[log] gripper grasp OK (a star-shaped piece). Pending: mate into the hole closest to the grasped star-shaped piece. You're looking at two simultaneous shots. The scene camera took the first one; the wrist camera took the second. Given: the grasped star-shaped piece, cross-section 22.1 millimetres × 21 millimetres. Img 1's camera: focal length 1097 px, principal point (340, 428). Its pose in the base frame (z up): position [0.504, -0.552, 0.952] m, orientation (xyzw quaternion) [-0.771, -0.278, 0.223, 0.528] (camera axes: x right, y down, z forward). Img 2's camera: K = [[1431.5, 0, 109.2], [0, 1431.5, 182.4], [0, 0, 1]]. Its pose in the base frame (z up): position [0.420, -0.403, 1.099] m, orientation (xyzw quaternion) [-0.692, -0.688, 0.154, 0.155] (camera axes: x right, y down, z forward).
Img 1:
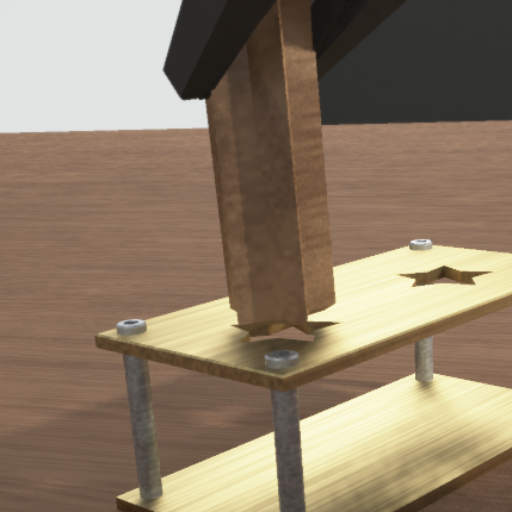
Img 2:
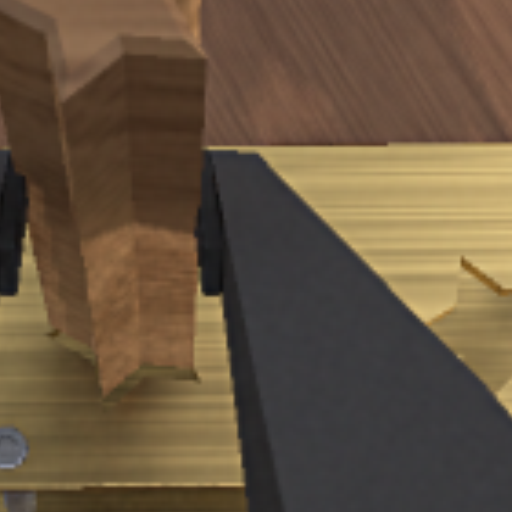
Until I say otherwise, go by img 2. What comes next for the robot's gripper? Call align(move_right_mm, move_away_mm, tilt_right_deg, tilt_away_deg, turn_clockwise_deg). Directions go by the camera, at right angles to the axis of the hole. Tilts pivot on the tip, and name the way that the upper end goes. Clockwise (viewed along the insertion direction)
align(0.3, -0.2, 2, 0, -1)
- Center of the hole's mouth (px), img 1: (283, 328)
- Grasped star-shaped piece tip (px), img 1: (280, 316)
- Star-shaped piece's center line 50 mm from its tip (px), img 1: (254, 57)
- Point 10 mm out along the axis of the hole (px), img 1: (280, 280)
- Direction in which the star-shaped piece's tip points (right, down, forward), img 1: [0.08, 0.93, 0.37]
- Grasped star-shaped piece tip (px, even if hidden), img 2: (128, 327)
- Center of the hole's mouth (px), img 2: (130, 334)
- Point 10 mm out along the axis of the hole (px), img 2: (131, 311)
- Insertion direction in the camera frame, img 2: [0.00, 0.43, 0.90]
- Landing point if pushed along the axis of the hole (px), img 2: (128, 332)
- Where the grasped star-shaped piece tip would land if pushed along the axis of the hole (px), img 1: (281, 328)

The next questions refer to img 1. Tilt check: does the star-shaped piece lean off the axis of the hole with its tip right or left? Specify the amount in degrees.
Right, 1.7°

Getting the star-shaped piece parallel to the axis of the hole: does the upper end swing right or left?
Right
